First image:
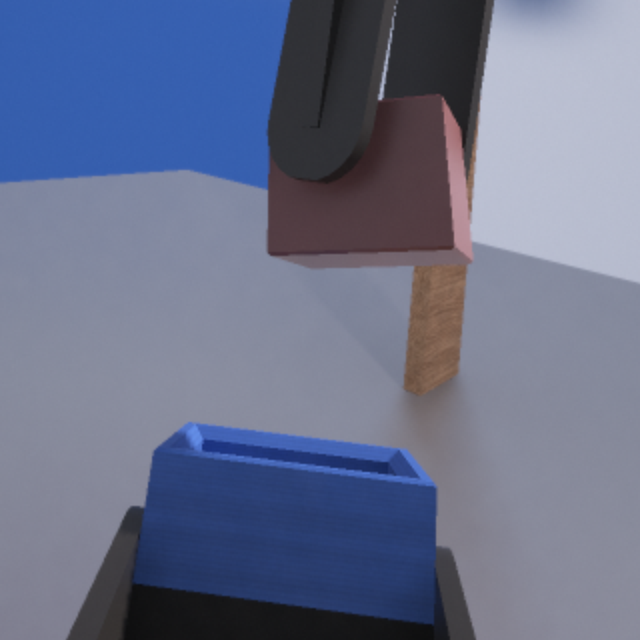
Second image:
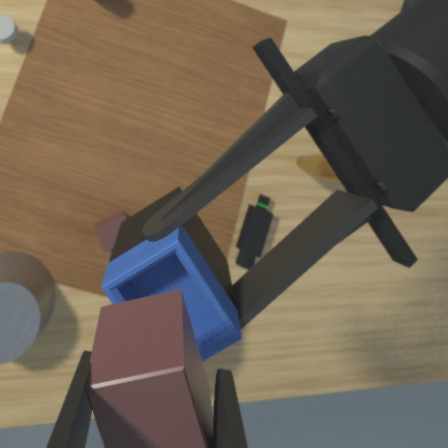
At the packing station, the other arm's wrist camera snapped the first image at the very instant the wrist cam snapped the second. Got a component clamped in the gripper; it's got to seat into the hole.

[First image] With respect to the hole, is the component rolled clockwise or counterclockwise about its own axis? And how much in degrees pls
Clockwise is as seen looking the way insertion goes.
18 deg clockwise

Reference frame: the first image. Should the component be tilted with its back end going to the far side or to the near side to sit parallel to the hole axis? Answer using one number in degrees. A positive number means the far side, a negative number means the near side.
-1

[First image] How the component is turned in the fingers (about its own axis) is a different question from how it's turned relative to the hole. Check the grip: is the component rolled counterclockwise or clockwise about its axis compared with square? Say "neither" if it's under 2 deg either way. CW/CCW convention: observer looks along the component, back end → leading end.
counterclockwise

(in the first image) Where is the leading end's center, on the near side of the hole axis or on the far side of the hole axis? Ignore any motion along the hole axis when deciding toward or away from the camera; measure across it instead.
near side

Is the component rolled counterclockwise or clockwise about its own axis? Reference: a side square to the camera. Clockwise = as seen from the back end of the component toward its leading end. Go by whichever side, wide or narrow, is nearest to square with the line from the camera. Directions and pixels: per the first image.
clockwise

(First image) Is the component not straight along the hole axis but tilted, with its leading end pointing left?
no
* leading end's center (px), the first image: (374, 260)
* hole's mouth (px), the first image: (295, 448)
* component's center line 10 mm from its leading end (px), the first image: (371, 198)
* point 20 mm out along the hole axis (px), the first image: (307, 307)
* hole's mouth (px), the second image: (170, 313)
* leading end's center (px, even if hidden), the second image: (155, 345)
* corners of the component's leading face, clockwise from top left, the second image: (103, 306), (179, 289), (207, 384), (132, 399)
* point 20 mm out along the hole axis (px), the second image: (169, 359)
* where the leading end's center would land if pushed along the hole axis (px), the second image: (160, 283)
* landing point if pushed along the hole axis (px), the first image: (363, 459)

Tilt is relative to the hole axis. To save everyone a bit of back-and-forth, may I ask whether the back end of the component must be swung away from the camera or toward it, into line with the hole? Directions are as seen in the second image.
Toward
